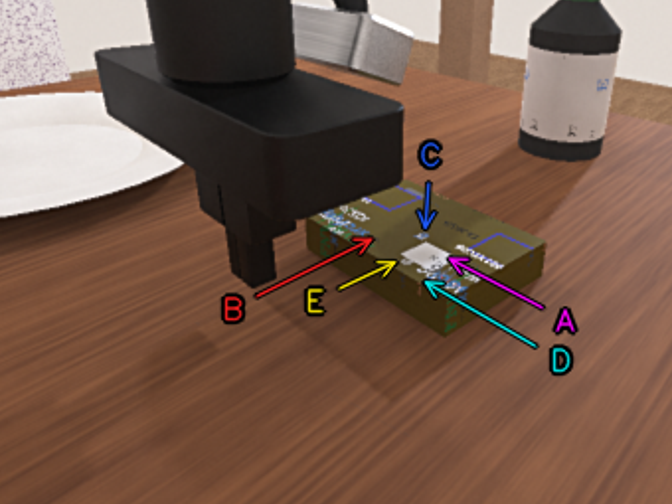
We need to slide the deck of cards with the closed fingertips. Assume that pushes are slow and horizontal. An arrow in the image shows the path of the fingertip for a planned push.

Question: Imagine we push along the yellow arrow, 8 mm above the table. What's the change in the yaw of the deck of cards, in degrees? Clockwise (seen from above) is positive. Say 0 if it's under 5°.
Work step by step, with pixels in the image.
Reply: The push goes from (339, 288) to (394, 262).
In the image, it goes mostly right.
The center of mass is at (422, 245).
The push's line passes through the center of mass.
Pushing right, through the center of mass, slides it with almost no turn.
Answer: 0
